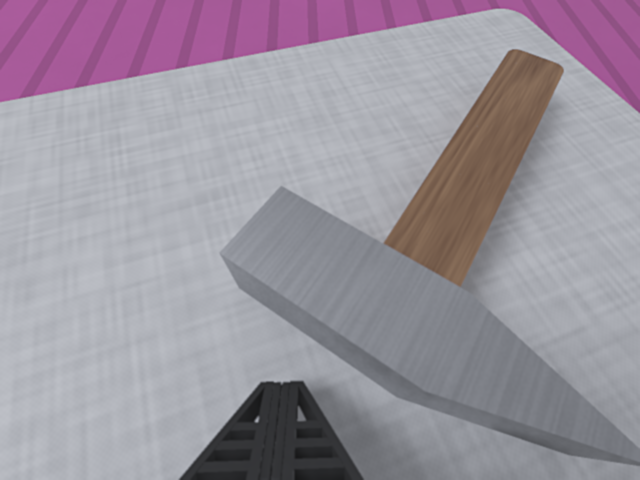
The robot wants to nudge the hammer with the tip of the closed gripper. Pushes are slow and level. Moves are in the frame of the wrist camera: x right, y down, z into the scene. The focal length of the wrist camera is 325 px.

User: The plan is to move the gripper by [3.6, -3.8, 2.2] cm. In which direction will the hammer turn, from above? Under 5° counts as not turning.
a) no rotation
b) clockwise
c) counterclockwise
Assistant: b
